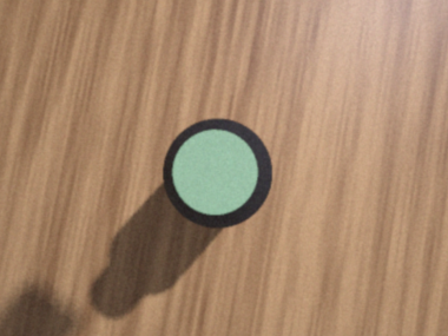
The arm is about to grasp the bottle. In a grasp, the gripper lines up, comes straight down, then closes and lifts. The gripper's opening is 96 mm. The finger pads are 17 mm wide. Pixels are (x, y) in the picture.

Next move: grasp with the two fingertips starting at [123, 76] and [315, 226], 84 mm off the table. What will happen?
It's held firmly, and lifts cleanly.
